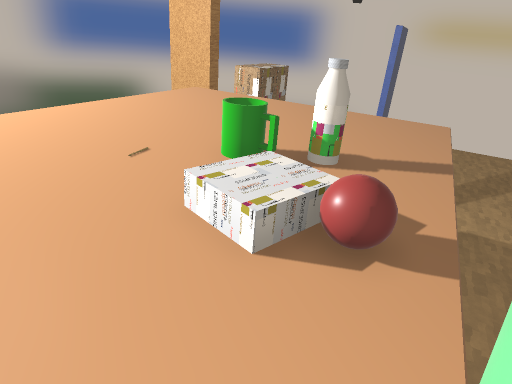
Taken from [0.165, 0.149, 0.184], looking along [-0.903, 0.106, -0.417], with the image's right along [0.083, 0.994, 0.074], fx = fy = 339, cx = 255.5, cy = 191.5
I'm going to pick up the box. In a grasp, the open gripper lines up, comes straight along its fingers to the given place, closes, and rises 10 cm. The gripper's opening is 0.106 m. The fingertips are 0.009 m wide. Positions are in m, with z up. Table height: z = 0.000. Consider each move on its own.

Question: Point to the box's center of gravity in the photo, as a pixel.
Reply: [262, 192]

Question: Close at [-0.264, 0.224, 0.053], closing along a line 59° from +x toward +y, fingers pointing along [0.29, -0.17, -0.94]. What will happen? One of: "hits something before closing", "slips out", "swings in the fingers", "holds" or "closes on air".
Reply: closes on air

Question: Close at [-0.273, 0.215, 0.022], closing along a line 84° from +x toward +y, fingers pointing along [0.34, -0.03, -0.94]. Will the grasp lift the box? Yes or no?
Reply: No
